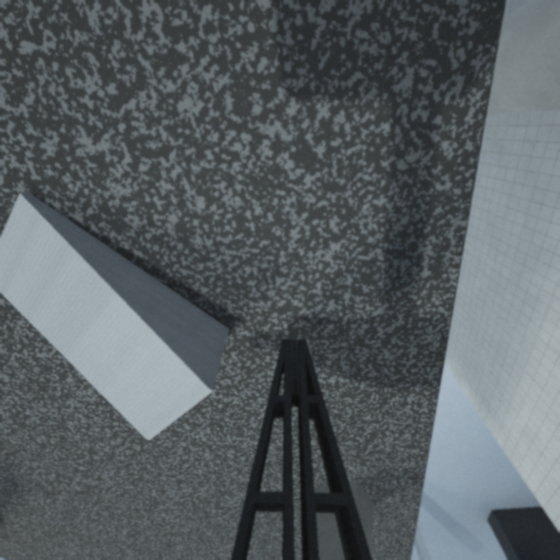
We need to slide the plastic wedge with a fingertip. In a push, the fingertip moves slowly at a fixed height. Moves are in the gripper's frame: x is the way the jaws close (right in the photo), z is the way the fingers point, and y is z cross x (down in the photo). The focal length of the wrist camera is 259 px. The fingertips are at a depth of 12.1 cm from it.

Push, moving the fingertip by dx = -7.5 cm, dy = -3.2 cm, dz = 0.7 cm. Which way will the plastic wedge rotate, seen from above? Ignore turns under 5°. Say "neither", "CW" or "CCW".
CCW

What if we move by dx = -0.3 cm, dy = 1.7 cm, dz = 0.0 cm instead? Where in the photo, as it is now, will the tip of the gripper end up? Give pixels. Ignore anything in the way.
[285, 364]

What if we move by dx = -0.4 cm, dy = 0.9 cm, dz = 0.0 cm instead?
[284, 357]
